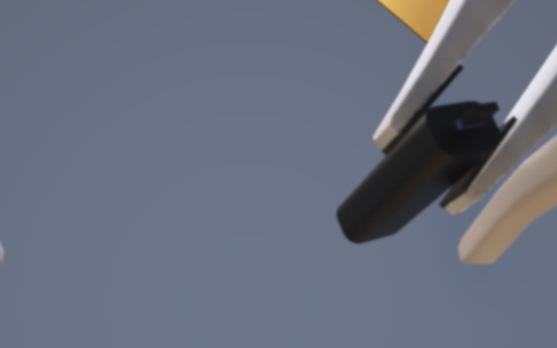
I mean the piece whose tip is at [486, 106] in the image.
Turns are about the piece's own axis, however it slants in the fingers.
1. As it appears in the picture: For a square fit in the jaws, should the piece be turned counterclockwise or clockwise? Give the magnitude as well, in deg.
Counterclockwise, 30 deg
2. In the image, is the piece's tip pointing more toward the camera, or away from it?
Toward
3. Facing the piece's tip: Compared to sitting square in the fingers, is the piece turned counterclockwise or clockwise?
Clockwise
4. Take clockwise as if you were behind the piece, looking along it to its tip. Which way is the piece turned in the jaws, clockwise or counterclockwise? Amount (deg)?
Counterclockwise, 30 deg
